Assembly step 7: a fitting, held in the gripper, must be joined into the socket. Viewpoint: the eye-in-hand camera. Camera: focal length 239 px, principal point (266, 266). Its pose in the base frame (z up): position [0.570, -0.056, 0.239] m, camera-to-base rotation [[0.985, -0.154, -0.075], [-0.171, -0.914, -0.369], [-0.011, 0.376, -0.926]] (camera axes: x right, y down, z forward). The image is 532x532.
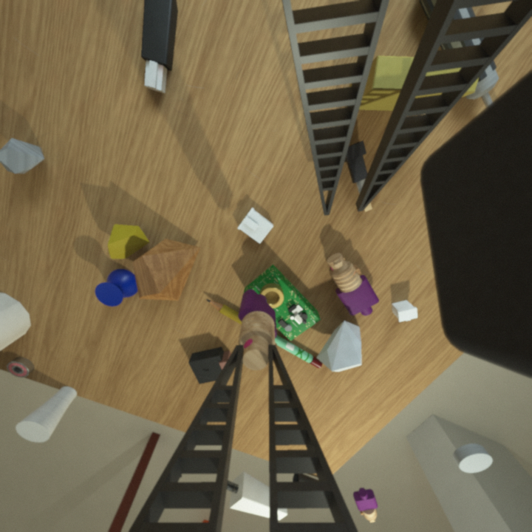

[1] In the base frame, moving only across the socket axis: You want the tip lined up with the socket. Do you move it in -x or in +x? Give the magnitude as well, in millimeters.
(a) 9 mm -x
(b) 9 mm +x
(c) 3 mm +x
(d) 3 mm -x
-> b
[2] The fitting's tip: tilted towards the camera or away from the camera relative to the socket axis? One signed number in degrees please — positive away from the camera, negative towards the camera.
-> 2
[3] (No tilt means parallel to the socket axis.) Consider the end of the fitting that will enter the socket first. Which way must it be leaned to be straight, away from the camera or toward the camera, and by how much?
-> Toward the camera, 2°
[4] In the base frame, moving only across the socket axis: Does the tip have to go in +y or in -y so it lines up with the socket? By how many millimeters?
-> 11 mm -y
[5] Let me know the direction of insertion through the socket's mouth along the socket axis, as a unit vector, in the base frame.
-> [0.00, 0.00, -1.00]
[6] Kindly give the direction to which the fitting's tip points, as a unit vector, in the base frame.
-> [-0.01, -0.04, -1.00]
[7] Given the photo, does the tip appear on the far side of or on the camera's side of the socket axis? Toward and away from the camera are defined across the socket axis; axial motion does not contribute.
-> Camera's side
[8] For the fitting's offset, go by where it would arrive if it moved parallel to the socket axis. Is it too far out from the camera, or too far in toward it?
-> Too far in toward the camera, 9 mm.
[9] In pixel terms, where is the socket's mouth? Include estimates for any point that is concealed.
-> (271, 298)
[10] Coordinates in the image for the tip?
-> (259, 300)
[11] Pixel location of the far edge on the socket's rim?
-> (271, 304)
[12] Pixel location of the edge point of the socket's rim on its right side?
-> (279, 298)
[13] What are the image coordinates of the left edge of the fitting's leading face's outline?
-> (252, 299)
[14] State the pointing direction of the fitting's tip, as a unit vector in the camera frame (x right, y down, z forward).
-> [0.01, -0.34, 0.94]
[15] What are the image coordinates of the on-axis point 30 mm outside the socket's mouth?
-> (272, 317)
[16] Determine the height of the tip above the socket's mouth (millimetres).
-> 18
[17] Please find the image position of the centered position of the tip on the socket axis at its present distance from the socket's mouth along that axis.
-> (272, 309)
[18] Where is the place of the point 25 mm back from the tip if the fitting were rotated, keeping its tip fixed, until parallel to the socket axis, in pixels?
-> (258, 318)
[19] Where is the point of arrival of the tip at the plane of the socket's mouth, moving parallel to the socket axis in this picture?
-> (260, 289)
